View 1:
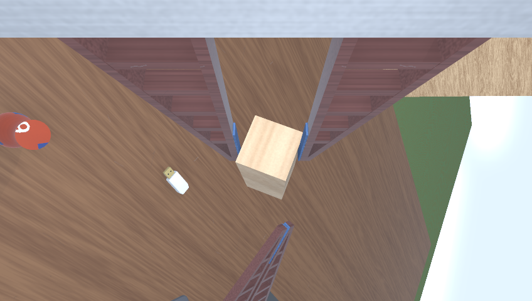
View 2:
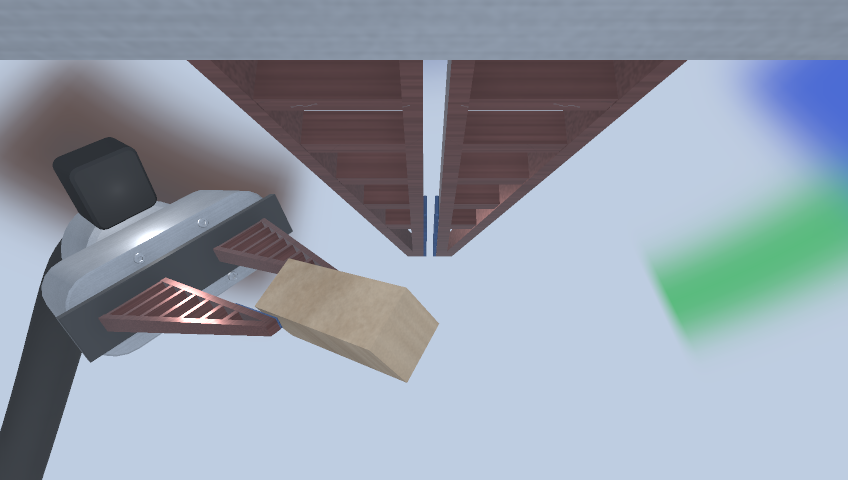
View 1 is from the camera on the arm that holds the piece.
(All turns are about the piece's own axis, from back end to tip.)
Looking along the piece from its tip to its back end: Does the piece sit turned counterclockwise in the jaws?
Yes
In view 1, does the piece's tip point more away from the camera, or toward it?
Away
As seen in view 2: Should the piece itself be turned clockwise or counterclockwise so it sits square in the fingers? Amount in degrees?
Clockwise, 21.3°
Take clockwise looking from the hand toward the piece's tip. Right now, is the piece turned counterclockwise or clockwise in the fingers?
Clockwise
